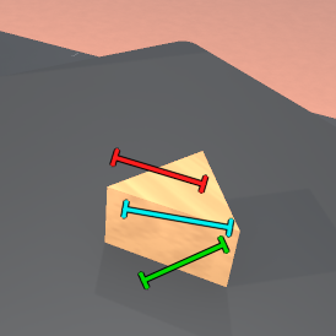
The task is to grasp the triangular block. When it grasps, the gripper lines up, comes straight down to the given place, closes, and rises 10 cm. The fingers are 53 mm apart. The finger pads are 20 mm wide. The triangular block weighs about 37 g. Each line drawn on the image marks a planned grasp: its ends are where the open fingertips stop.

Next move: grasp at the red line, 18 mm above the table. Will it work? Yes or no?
No
